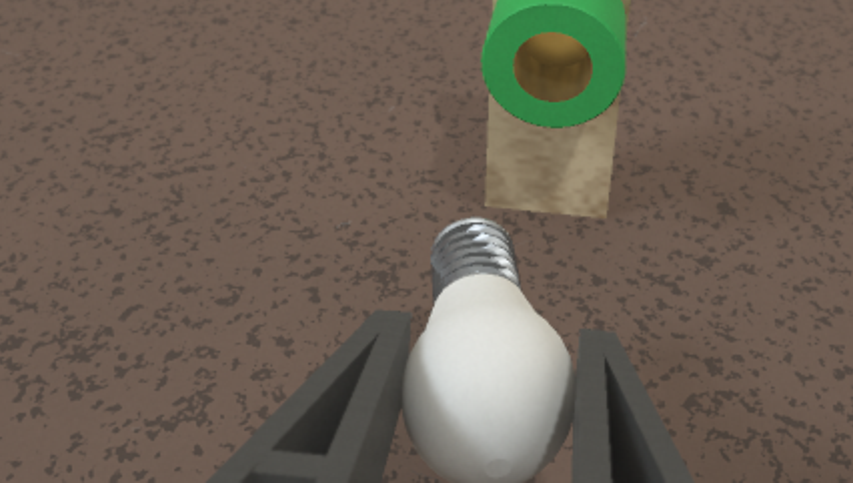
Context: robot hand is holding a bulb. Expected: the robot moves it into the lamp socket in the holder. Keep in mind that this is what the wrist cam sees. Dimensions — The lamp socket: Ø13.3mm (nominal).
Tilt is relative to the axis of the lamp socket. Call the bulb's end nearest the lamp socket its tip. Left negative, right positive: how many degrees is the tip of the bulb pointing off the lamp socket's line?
-13°
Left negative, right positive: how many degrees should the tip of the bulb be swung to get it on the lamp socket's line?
13°
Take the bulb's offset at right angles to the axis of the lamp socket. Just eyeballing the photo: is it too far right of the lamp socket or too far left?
It's too far left.
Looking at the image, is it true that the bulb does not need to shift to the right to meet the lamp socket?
No
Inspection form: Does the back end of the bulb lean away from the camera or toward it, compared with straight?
The back end leans 3° toward the camera.
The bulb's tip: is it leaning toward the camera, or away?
away
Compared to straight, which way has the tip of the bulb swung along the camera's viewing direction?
Away from the camera
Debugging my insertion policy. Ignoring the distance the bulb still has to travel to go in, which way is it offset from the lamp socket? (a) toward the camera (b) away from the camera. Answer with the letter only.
b
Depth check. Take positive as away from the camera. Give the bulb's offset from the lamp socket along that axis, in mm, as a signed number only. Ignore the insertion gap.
+14.1
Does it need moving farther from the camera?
No.
